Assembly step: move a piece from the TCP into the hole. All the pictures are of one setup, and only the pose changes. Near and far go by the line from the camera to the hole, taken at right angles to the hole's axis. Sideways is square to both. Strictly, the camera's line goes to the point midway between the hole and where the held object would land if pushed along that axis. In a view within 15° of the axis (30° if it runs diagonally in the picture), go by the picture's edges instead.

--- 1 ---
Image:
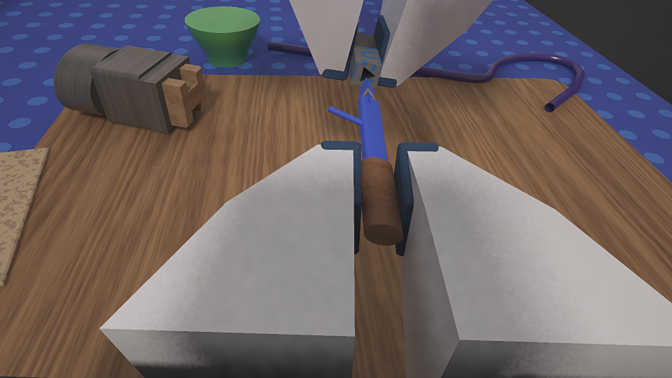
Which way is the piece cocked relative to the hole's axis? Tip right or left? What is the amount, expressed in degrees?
Right, 2°
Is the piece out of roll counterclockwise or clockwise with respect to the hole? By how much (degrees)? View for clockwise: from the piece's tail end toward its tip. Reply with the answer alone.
Clockwise, 17°
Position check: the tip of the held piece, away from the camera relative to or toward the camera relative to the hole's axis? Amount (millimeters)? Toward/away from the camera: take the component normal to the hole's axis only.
Toward, 4.4 mm
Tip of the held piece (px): (366, 82)

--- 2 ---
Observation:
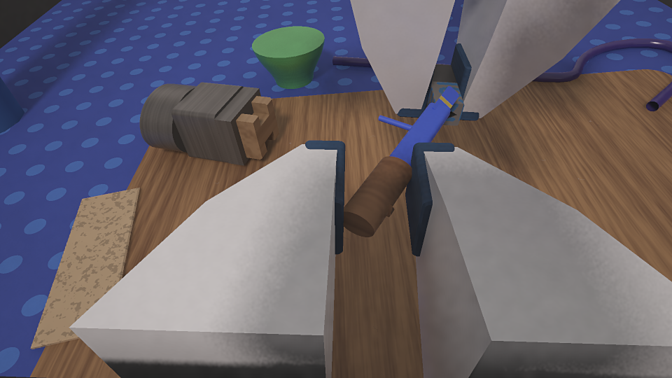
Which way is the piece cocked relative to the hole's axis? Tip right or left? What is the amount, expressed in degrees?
Right, 26°
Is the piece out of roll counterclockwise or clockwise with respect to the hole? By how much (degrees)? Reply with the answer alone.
Counterclockwise, 3°
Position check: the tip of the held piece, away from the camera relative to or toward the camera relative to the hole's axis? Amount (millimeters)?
Toward, 8.0 mm
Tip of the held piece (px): (452, 91)

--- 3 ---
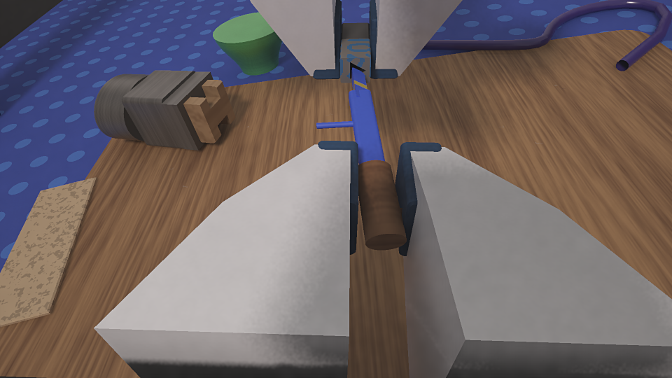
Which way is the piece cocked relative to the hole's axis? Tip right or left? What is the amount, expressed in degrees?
Left, 6°
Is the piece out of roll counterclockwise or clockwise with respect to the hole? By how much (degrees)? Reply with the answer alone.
Clockwise, 1°
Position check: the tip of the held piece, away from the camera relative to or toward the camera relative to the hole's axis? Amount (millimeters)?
0.0 mm
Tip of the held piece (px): (355, 71)

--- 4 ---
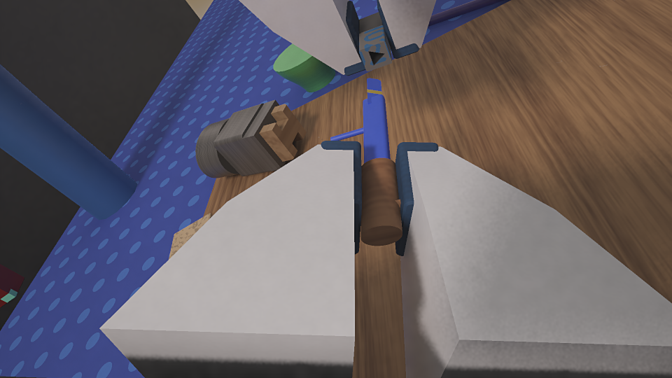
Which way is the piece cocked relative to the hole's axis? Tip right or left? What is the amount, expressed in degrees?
0°
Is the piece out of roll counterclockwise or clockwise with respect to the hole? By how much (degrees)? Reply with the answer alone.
Clockwise, 1°
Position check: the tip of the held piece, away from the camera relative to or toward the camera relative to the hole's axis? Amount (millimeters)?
Toward, 0.2 mm
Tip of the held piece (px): (372, 80)

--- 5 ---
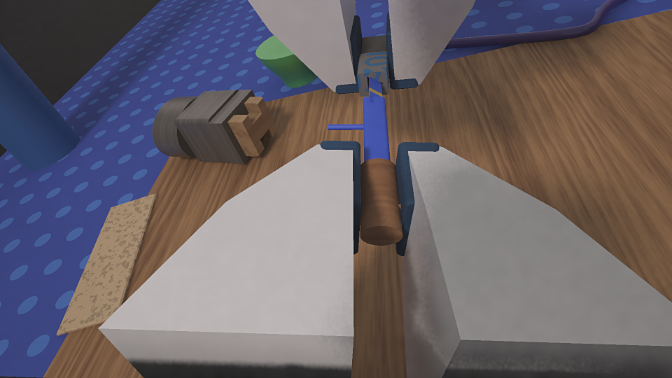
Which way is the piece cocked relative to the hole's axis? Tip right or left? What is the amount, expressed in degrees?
Left, 4°
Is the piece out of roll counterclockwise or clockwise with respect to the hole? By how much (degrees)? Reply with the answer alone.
Clockwise, 7°
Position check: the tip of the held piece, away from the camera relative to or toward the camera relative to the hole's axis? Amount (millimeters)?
Toward, 1.3 mm
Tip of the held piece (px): (372, 80)

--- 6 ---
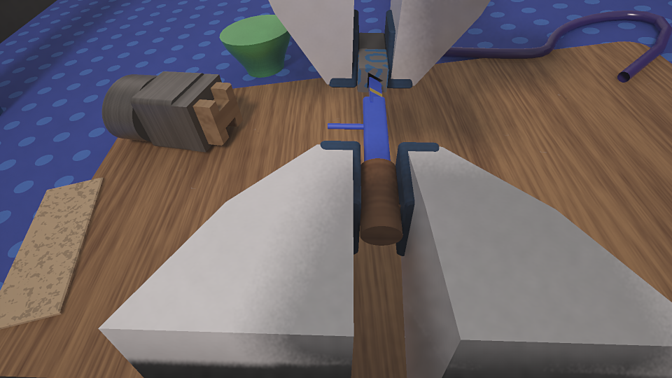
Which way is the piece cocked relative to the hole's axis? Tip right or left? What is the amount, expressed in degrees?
0°
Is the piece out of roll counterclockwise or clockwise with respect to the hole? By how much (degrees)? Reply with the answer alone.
0°
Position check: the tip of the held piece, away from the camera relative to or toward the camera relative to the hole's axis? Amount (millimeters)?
0.0 mm
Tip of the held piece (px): (372, 80)

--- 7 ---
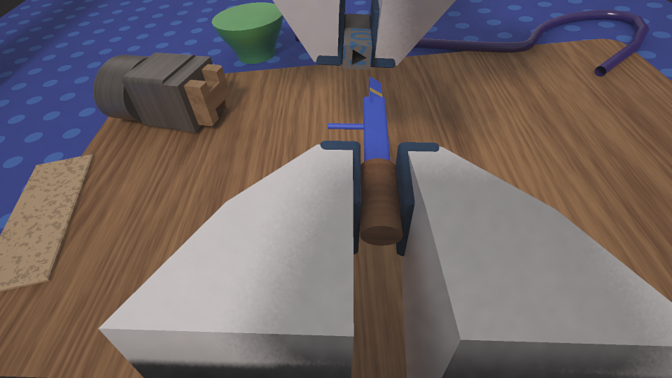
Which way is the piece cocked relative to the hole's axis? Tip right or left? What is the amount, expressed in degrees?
0°
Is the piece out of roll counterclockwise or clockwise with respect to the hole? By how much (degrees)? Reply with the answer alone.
Counterclockwise, 2°
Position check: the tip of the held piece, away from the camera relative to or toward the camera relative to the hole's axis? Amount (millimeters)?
Away, 2.2 mm
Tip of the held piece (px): (372, 80)

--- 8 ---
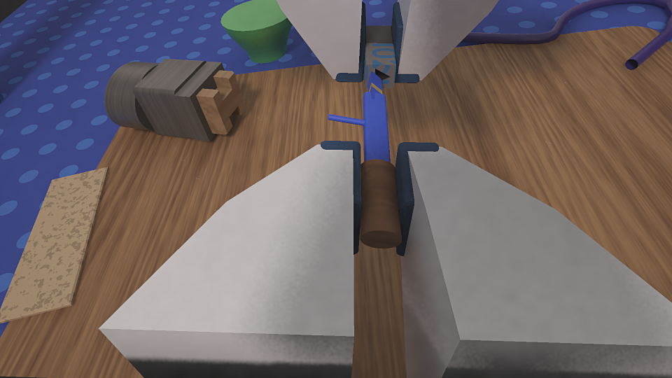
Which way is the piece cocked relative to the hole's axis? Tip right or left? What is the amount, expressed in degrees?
0°
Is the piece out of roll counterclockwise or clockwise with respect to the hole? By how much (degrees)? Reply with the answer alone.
Clockwise, 11°
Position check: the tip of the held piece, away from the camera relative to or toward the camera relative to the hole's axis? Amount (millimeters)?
Toward, 0.8 mm
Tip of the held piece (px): (373, 75)
